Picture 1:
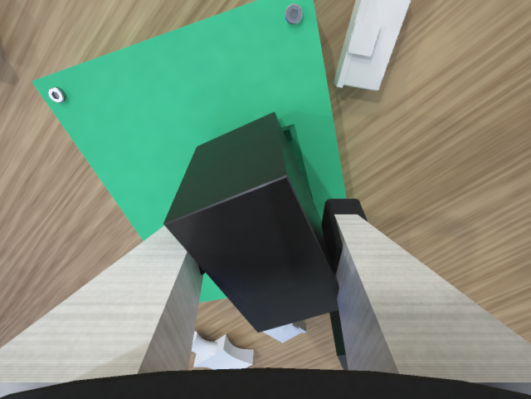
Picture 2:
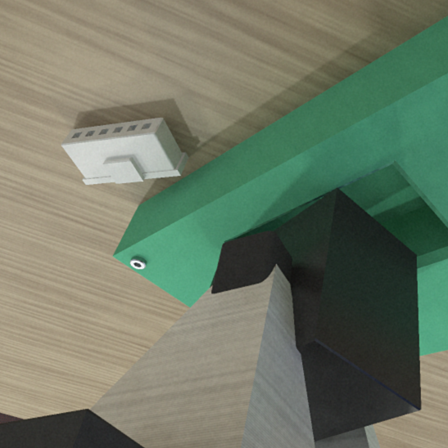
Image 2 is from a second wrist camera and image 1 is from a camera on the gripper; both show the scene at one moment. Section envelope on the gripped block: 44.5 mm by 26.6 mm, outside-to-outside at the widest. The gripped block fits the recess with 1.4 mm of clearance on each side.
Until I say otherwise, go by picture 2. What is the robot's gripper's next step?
Swing the gripped block's rear end 4° further from the camera, pivoting on its leading end. Roll it 8° clockwise, as seen from its rear end. Shift the gripped block 7.3 mm to the right and 4.3 mm nearer to the camera. Then push it straight in.
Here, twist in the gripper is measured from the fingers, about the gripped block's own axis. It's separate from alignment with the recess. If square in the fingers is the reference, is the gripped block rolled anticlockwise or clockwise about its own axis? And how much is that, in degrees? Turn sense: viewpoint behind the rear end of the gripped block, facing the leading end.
Anticlockwise, 24°
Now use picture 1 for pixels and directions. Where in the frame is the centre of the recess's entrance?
(266,200)
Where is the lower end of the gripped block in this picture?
(264,185)
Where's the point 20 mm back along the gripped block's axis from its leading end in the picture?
(266,222)
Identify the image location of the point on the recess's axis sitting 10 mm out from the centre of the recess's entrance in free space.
(265,216)
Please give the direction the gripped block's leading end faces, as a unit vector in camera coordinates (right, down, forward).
[-0.04, -0.55, 0.84]
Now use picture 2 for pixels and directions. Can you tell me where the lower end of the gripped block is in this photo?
(310,261)
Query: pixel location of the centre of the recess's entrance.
(342,245)
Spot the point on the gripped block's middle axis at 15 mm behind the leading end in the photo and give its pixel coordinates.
(301,311)
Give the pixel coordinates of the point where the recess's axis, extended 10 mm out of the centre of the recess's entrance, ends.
(338,279)
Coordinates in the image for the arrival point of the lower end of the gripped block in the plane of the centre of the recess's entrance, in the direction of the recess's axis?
(312,252)
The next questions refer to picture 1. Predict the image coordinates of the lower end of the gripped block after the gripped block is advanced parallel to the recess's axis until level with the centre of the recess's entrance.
(264,180)
